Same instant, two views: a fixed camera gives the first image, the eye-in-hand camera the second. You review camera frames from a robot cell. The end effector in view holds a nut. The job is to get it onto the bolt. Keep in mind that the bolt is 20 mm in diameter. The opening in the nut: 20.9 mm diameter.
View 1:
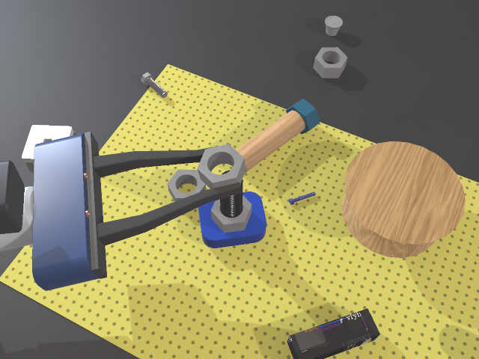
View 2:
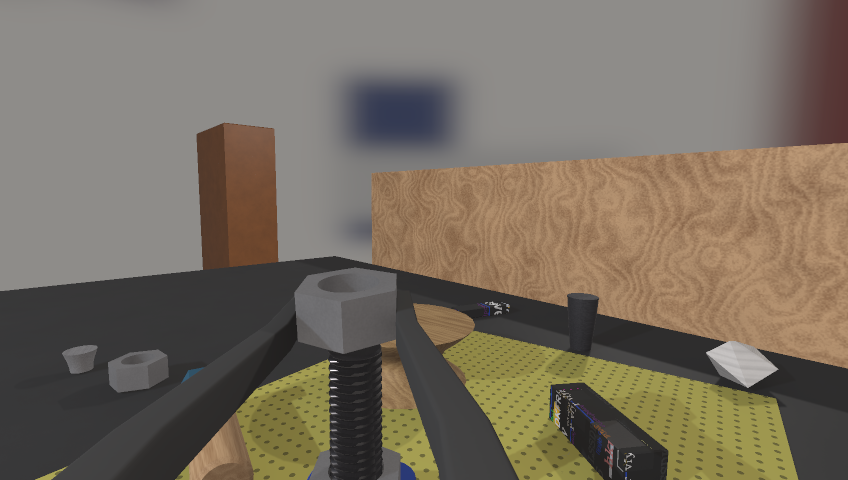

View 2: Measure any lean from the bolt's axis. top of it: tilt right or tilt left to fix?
right
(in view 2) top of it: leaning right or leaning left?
left
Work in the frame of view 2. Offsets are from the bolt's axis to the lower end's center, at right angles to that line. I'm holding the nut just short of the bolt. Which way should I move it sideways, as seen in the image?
Right.
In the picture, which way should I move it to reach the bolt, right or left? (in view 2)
right
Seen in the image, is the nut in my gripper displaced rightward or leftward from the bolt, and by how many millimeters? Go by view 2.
Leftward, 1.4 mm
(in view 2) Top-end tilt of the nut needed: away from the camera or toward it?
The top end needs tilting 5.7° away from the camera.
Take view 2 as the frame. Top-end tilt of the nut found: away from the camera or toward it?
The top end is tilted 5.7° toward the camera.
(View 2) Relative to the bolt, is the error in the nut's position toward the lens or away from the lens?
Toward the lens
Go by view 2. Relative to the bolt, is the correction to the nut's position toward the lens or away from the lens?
Away from the lens
